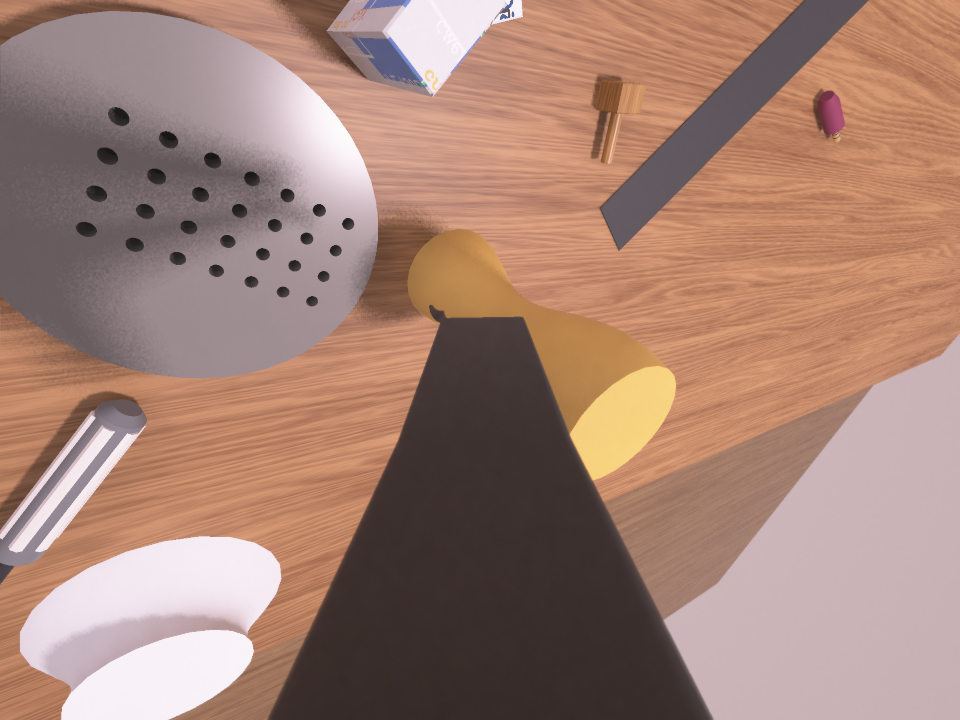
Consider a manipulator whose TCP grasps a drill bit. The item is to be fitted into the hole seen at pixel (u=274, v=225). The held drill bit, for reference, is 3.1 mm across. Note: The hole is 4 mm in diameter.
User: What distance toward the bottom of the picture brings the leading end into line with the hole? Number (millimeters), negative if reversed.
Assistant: -8.1
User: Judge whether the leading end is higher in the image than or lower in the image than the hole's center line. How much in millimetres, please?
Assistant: Lower, 8.1 mm
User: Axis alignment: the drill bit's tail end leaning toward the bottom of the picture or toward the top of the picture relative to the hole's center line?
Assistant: Up
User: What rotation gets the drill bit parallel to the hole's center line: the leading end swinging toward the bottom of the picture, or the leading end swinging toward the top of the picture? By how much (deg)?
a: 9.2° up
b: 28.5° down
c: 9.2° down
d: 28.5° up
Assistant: a
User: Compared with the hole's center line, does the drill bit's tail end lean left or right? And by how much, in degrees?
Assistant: Left, 1.3°
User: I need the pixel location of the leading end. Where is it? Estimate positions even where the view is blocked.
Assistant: [432, 309]
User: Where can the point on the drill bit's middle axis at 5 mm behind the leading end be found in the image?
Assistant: [440, 316]
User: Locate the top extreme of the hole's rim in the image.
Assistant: [273, 219]
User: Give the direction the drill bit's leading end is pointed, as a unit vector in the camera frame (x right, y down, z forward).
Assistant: [-0.46, -0.40, 0.79]
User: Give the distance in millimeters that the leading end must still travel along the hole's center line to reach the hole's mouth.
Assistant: 56.9 mm
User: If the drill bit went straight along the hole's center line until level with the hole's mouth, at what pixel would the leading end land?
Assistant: [364, 235]
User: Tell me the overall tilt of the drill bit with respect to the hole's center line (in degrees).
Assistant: 9.3°
